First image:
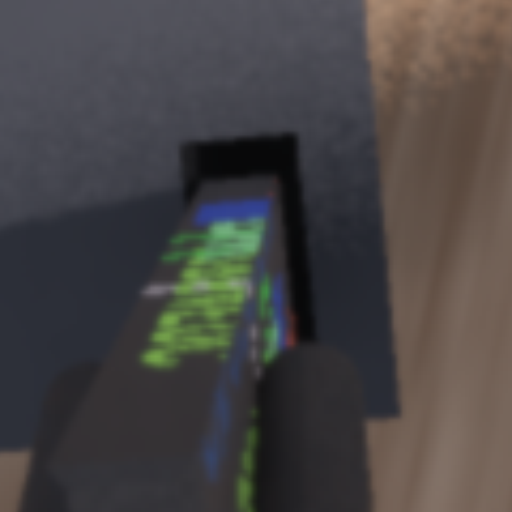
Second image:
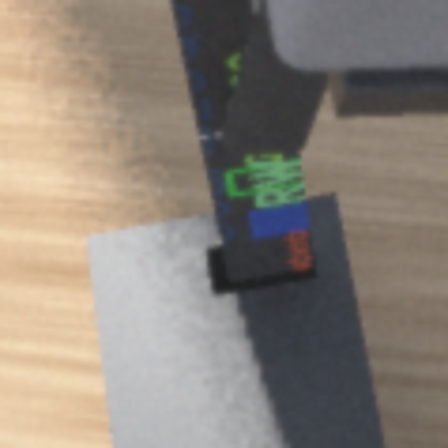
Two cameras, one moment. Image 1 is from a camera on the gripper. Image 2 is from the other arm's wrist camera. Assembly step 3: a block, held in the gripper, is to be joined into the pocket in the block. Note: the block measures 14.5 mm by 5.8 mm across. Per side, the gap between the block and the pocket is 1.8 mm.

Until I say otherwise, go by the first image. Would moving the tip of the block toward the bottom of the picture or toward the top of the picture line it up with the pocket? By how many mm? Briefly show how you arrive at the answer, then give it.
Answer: Tip at (250, 268), pocket at (249, 250)
Gap along the axis ≈ 0.2 mm
Pushed straight in, it lands at (250, 268)
Its miss has a component of 17.2 px toward the bottom of the picture
Scale that way ≈ 12.45 px/mm
Offset = 17.2 / 12.45 = 1.4 mm
Answer: 1.4 mm up
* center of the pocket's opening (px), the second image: (261, 262)
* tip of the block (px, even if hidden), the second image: (269, 261)
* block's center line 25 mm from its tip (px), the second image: (258, 192)
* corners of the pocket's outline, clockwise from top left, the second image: (204, 247), (309, 229), (318, 277), (212, 296)
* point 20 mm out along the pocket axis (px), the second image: (251, 208)
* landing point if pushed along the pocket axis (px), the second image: (269, 261)
